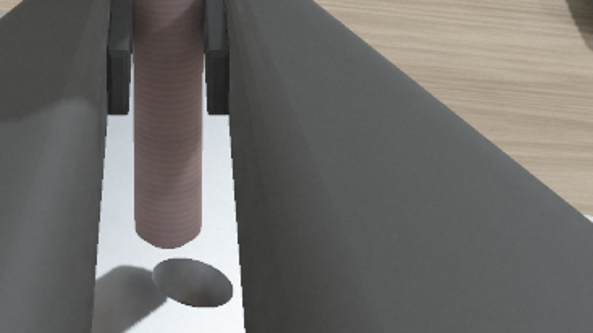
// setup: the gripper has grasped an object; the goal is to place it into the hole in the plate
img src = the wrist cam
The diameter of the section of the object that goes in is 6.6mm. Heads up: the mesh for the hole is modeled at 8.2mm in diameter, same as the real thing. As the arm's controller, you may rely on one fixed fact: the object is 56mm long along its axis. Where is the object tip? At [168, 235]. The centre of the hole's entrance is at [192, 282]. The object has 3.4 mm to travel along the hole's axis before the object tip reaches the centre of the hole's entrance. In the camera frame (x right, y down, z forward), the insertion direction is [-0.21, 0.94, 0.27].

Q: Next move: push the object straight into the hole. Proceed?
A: Not yet. Tilt the object's rear end 11 degrees right and 5 degrees to the far side, pivoting on its tip. Move the object 3.4 mm right and 1.4 mm to the near side. Then push it straight in.
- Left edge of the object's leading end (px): [146, 233]
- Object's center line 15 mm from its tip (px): [168, 100]
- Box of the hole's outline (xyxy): [151, 257, 233, 308]
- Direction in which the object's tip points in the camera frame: [0.00, 0.94, 0.34]
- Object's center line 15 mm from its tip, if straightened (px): [201, 99]
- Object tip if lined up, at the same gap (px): [200, 252]
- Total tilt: 13 degrees
